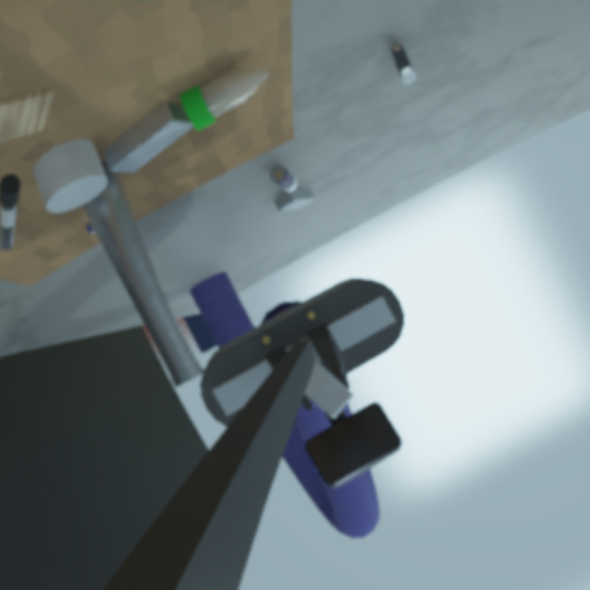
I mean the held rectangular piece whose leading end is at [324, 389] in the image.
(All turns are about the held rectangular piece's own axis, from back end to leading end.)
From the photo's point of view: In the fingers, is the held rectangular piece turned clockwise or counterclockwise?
counterclockwise
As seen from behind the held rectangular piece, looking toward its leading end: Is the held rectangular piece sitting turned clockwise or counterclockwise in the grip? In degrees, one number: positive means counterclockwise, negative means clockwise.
-19.5
